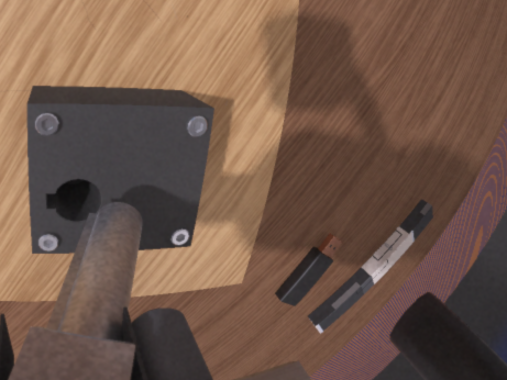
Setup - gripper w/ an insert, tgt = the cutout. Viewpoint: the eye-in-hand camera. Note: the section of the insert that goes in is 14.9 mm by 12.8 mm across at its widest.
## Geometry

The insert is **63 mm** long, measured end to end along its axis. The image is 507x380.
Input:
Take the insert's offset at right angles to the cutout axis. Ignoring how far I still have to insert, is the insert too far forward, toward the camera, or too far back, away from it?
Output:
It's too far back.
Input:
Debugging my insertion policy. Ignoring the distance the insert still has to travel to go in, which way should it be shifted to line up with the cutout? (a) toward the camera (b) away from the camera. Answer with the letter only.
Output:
a
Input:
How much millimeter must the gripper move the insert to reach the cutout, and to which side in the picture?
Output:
10.3 mm to the left
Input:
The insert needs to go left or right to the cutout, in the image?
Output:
Left
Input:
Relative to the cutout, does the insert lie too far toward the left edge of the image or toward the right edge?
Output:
It lies too far toward the right edge.
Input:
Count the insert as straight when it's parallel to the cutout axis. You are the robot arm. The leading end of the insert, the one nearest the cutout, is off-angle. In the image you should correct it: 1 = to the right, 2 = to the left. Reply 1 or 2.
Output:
2
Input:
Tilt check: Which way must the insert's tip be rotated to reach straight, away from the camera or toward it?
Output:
The tip must be rotated 2° away from the camera.
